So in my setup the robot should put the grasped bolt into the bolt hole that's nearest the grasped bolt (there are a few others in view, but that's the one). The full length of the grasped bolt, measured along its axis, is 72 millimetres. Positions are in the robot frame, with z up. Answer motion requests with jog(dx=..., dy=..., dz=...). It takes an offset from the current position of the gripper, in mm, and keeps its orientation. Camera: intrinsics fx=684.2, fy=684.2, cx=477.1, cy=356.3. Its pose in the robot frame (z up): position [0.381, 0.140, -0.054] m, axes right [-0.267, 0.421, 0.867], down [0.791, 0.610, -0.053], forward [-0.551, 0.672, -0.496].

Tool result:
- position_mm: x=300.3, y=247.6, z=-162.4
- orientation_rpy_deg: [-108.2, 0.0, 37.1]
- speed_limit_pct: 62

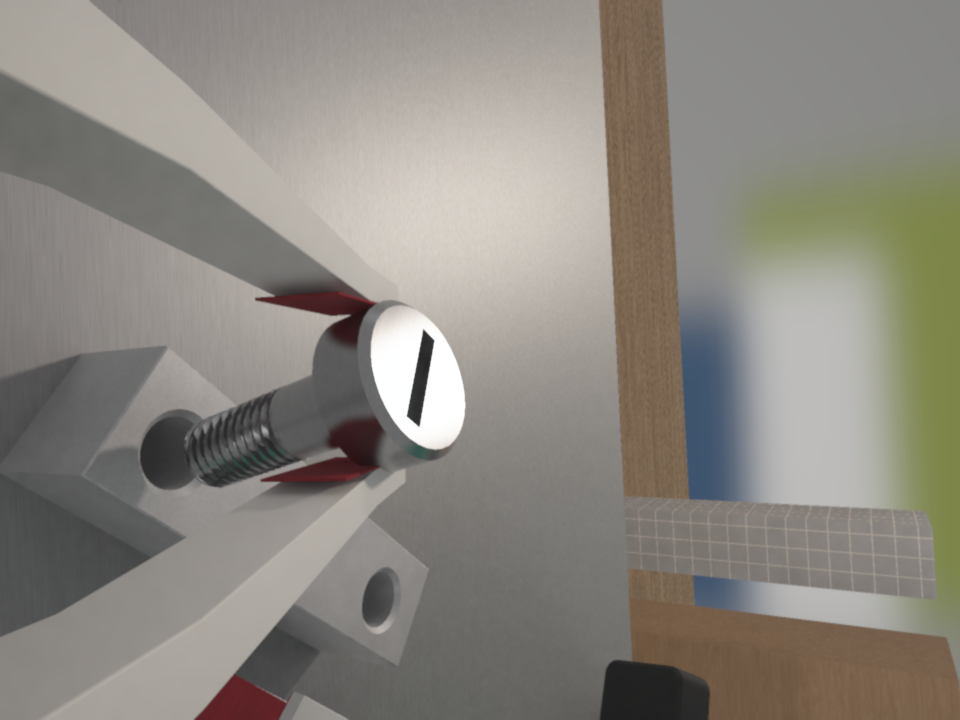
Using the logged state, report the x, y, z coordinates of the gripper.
x=300.3, y=247.6, z=-162.4

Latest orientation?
[-108.2, 0.0, 37.1]

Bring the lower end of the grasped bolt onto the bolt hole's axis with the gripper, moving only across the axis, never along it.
jog(dx=0.9, dy=-1.1, dz=0.0)
